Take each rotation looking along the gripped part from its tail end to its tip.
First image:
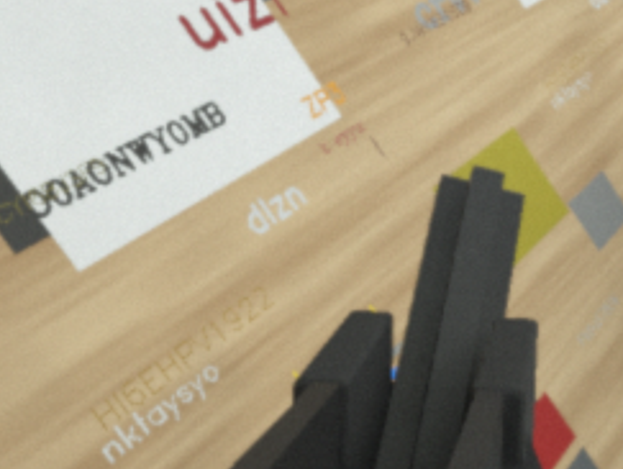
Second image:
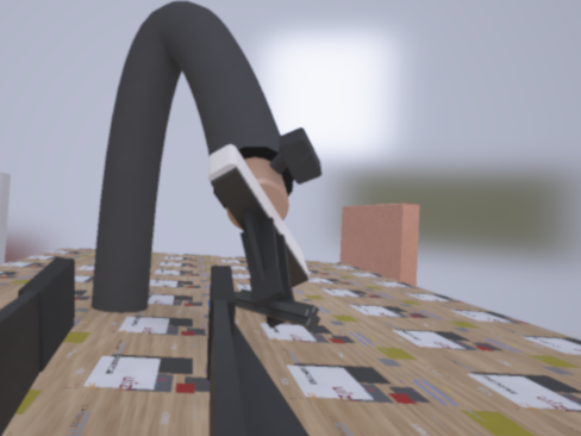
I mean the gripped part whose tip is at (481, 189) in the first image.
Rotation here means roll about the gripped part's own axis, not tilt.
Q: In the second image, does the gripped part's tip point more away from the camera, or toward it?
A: Toward
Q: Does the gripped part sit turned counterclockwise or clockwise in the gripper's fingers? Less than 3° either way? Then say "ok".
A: Clockwise
